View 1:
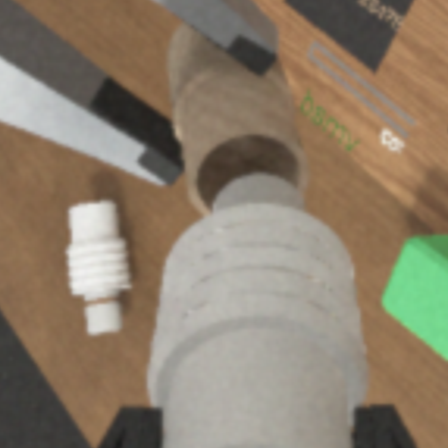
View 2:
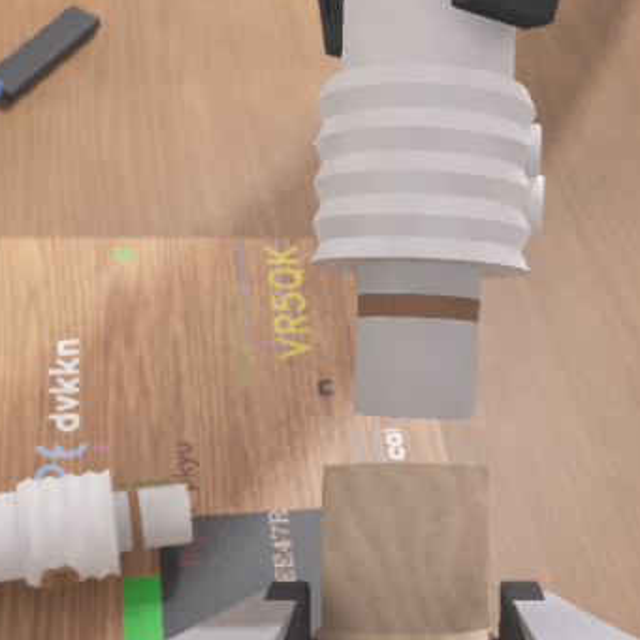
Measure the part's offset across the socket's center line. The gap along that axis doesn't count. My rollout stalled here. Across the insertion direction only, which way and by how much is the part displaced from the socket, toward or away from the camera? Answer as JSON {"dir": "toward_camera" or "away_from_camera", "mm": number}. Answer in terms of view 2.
{"dir": "away_from_camera", "mm": 2.7}
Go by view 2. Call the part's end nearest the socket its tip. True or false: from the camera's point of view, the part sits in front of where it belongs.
False
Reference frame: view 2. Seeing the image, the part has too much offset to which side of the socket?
The right
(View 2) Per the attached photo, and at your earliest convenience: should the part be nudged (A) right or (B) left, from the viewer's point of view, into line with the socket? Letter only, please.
B
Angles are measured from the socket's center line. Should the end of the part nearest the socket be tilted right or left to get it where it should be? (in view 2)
right
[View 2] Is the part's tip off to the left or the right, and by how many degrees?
The left, 2°
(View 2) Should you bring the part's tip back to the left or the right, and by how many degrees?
The right, 2°
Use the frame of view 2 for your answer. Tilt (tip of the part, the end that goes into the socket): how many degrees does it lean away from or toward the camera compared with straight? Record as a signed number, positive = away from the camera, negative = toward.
9°
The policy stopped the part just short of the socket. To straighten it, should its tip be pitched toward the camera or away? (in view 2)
Its tip should be pitched toward the camera.
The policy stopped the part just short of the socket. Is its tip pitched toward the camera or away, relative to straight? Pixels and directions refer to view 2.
Its tip is pitched away from the camera.
